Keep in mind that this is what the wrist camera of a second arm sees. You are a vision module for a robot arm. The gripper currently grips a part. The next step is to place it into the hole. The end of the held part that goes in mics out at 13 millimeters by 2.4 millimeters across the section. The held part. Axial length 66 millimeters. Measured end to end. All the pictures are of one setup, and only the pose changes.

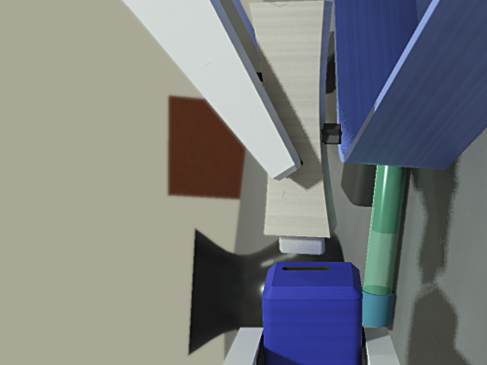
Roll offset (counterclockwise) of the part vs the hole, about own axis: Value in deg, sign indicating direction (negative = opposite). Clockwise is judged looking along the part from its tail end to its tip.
-11
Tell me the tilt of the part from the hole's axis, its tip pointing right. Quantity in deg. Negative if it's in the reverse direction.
2
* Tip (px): (302, 252)
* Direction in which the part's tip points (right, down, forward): [0.03, 0.94, 0.33]

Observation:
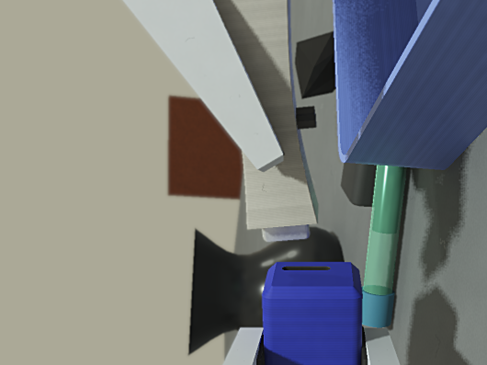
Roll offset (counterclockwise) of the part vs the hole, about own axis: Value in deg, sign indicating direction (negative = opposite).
-1
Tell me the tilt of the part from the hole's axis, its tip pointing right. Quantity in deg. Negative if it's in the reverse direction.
6
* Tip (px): (287, 238)
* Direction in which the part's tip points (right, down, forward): [0.10, 0.86, 0.49]

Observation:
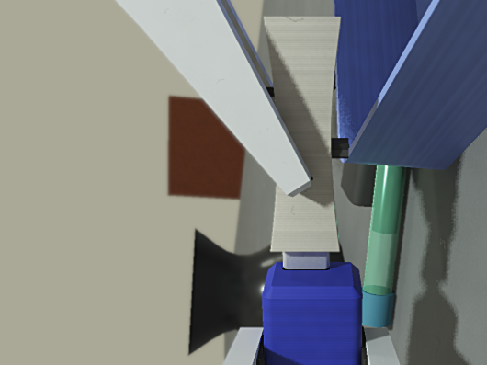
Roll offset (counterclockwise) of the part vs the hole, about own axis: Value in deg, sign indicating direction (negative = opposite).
0
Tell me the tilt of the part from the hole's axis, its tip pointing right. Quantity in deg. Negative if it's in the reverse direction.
0
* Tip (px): (306, 267)
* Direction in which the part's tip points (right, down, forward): [0.00, 0.96, 0.29]

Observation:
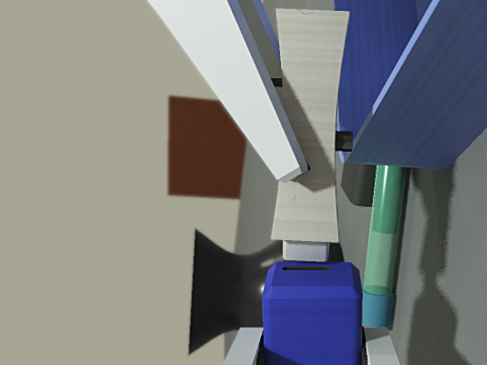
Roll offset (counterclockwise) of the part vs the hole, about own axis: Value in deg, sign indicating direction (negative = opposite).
-2
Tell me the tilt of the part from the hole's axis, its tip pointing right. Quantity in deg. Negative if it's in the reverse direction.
-3
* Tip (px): (305, 259)
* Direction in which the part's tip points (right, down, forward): [-0.04, 0.98, 0.21]
